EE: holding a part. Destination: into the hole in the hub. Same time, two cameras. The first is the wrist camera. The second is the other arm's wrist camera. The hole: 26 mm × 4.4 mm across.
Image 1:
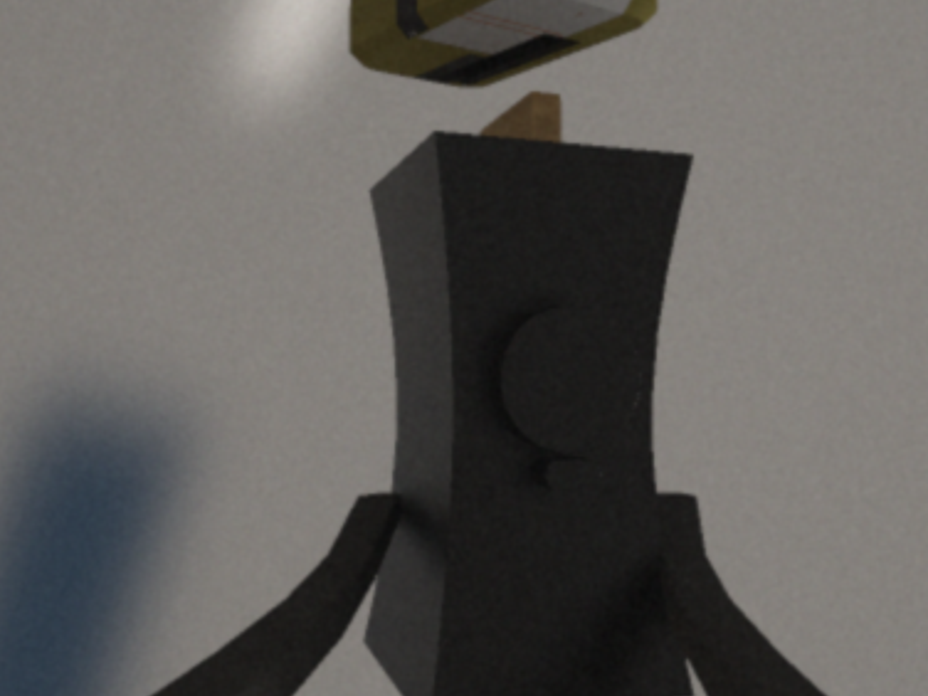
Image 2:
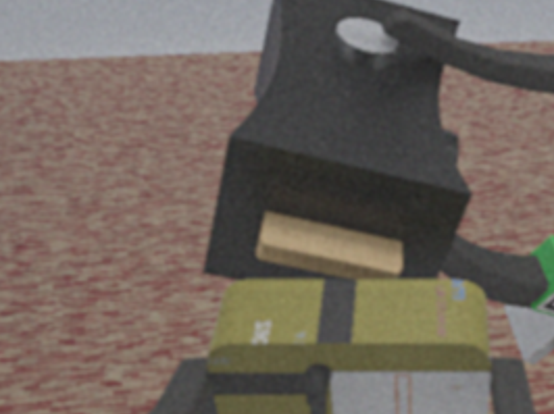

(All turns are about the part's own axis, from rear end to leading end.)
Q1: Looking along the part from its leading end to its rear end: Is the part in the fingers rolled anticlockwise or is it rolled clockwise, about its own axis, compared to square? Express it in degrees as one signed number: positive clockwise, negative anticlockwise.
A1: -22

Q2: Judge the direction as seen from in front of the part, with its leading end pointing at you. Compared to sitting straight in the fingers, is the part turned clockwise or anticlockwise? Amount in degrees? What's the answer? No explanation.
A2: anticlockwise, 22°

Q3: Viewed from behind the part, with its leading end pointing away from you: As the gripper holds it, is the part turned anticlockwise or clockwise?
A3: clockwise

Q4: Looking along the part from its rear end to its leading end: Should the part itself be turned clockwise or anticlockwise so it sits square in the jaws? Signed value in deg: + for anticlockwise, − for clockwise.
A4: 22
